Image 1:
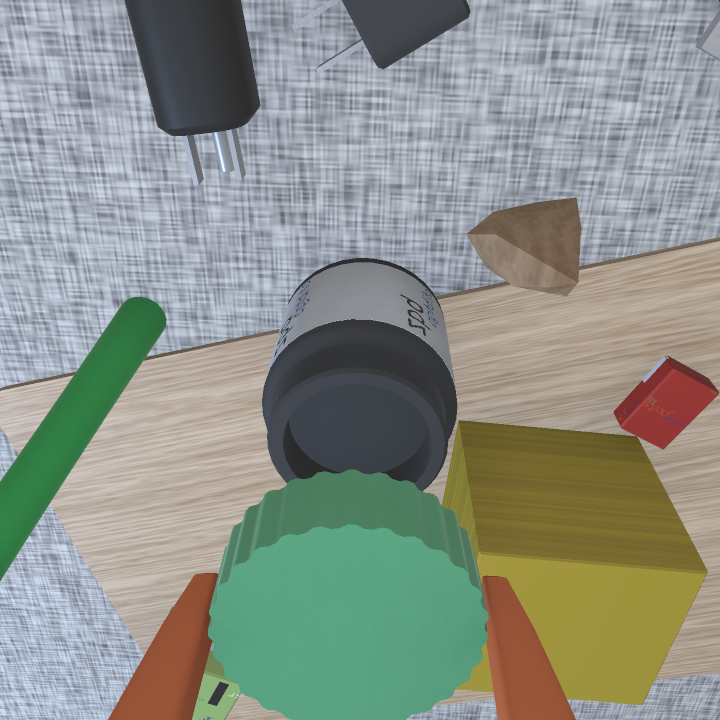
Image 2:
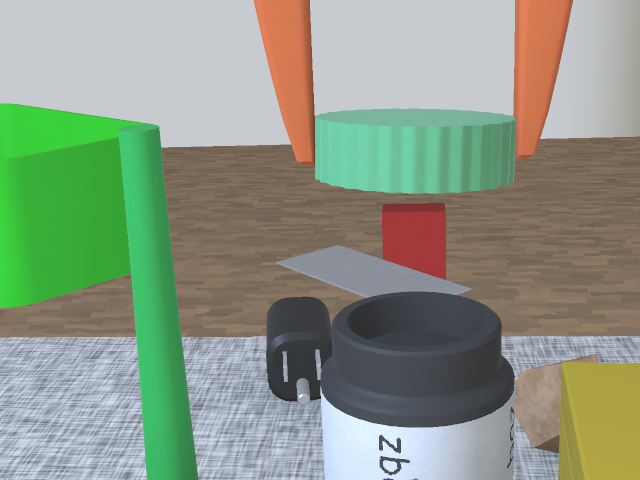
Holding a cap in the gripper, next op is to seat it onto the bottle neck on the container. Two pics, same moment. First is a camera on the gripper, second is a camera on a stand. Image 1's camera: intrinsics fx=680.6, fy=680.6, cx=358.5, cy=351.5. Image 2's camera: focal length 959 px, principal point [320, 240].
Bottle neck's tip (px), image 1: [357, 446]
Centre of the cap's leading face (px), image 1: [349, 573]
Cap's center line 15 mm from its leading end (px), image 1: [348, 627]
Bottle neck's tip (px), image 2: [415, 319]
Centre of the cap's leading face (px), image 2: [413, 177]
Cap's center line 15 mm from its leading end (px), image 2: [414, 123]
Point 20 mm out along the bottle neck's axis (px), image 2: [414, 255]
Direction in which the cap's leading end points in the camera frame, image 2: [0.00, 0.98, 0.22]
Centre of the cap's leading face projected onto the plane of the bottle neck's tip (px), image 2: [415, 320]
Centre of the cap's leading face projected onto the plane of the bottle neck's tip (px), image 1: [356, 450]
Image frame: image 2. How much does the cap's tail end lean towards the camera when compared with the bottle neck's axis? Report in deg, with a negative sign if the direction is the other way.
-5
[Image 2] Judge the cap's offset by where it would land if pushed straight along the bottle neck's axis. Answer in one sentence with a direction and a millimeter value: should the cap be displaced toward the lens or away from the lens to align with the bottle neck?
It should be displaced 1.3 mm away from the lens.
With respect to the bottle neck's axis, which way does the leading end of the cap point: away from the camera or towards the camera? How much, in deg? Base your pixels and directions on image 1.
Away, 5°
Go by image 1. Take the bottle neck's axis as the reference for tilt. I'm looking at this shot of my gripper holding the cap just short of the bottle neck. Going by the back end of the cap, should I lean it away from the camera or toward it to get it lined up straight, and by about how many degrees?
Away from the camera, 5°
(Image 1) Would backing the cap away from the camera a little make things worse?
Yes
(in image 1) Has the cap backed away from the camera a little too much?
Yes
